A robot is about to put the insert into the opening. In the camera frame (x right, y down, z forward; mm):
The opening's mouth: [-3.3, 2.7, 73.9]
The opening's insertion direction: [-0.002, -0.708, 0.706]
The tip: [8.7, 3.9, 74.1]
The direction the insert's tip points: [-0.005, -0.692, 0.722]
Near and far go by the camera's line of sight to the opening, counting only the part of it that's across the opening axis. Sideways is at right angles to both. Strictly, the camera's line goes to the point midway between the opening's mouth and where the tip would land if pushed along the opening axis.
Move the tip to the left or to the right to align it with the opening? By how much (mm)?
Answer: left, 12.0 mm

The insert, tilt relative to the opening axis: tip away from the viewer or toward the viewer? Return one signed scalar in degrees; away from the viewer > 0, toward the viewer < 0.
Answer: 1

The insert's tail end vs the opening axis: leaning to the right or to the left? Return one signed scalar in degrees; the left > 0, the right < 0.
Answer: 0

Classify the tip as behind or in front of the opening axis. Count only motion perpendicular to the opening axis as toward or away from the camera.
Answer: behind
